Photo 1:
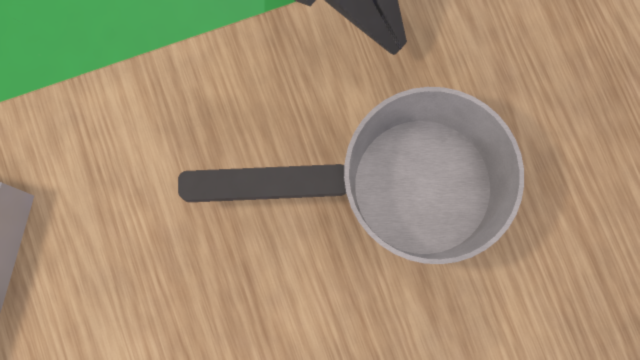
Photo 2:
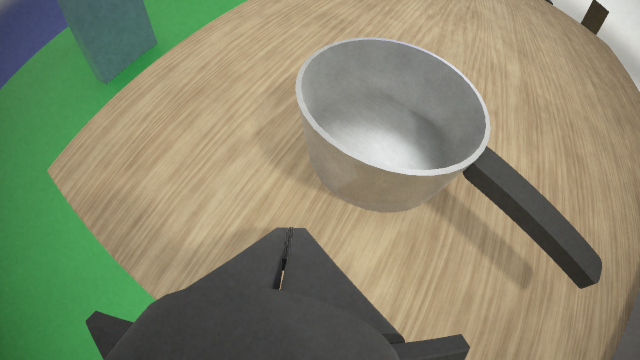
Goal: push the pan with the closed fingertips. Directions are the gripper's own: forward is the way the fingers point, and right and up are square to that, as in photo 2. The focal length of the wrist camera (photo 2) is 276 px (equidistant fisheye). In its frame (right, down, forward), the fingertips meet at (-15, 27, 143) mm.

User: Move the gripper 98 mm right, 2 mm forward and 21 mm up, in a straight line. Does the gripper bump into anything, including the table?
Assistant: No

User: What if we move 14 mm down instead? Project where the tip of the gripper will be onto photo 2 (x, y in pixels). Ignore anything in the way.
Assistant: (291, 255)

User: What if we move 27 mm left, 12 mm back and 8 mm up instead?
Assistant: (233, 222)

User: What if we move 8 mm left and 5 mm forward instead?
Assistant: (278, 228)

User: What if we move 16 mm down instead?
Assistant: (291, 259)

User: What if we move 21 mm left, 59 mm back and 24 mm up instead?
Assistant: (210, 226)

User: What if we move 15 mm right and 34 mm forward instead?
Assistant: (318, 213)

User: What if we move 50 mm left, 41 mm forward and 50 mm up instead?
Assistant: (221, 133)
